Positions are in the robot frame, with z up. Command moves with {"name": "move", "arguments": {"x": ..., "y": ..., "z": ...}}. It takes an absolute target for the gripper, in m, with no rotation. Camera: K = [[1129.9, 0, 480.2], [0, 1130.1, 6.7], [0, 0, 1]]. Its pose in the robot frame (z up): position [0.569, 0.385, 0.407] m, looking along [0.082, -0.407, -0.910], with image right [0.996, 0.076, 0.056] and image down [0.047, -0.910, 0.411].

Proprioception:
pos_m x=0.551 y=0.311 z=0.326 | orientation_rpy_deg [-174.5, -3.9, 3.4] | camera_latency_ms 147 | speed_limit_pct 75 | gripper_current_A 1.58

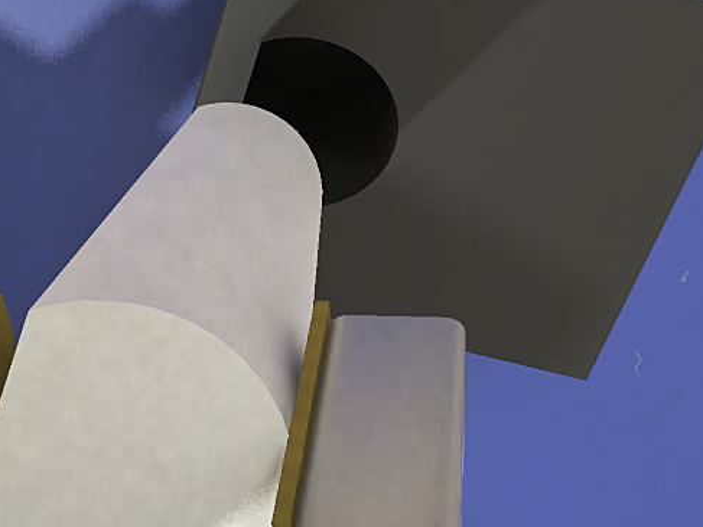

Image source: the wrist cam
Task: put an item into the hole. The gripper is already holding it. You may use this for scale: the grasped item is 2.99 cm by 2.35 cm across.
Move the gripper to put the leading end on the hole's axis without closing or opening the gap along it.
{"name": "move", "arguments": {"x": 0.561, "y": 0.314, "z": 0.326}}
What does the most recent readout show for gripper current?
1.58 A
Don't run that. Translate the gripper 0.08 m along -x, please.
{"name": "move", "arguments": {"x": 0.471, "y": 0.311, "z": 0.326}}
